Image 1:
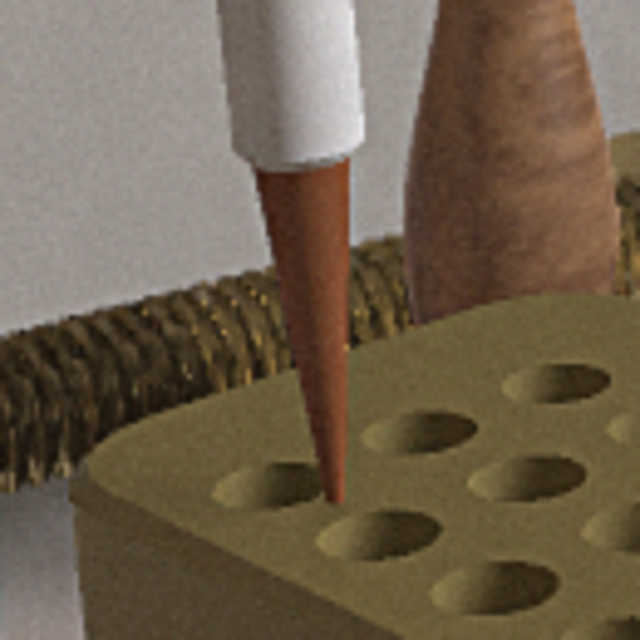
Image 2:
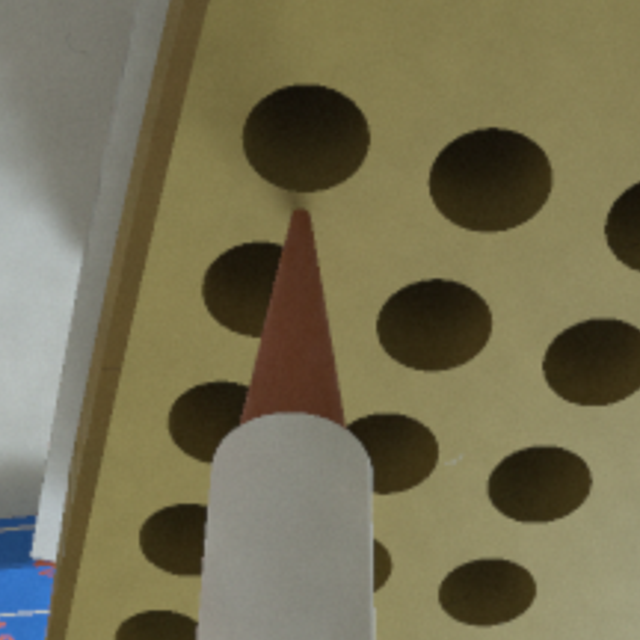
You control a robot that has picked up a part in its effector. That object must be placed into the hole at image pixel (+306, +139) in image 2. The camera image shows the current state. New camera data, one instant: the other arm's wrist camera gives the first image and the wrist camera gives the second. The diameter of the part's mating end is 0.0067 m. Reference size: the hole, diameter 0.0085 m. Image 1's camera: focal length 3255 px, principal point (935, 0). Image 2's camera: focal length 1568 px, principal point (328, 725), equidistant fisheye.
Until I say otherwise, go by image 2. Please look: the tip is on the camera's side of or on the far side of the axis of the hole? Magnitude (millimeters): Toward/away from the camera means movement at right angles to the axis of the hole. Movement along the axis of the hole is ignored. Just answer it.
far side, 6 mm
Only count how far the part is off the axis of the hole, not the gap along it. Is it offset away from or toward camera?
Away
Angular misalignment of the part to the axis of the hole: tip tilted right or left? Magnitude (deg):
right, 1.3°
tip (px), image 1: (335, 500)
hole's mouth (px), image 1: (273, 485)
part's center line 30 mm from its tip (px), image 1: (294, 94)
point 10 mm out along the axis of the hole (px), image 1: (261, 354)
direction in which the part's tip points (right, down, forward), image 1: [0.04, 0.96, 0.27]
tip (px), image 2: (301, 216)
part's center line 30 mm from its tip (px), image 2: (290, 515)
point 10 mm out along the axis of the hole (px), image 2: (306, 219)
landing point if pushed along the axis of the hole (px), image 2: (301, 215)
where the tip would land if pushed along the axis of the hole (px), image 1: (335, 503)
